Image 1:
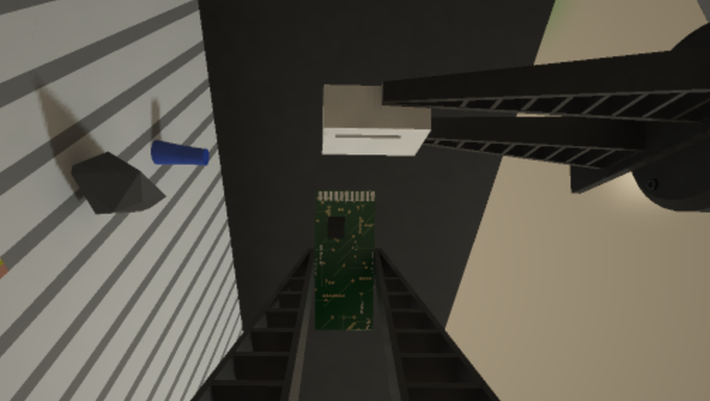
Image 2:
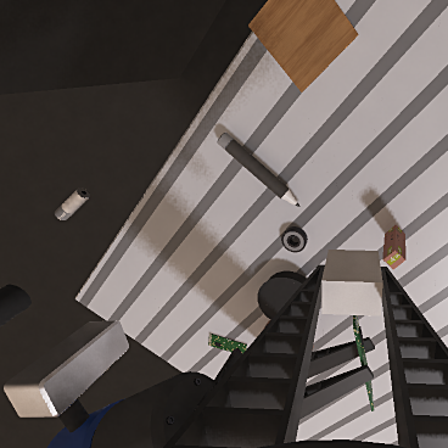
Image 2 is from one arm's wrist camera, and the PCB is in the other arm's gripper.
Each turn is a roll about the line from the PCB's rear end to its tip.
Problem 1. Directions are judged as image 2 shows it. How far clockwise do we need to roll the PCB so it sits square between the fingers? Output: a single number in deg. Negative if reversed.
+6
